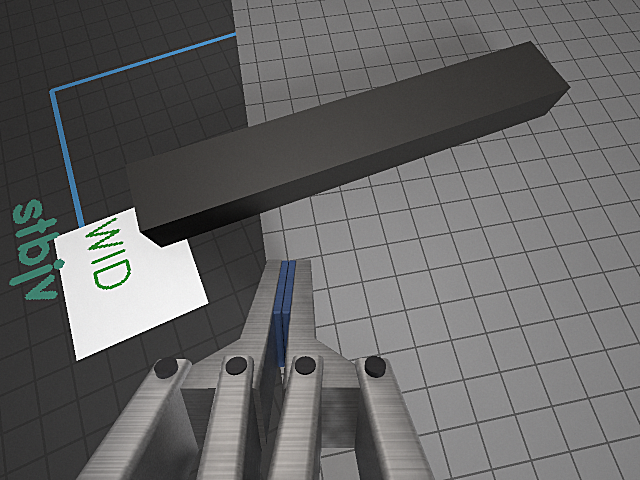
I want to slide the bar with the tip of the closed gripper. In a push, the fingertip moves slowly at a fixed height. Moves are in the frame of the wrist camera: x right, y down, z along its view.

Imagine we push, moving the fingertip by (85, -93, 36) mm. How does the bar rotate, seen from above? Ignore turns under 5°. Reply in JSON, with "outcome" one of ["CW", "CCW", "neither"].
{"outcome": "CCW"}

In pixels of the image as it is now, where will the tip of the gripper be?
(475, 79)
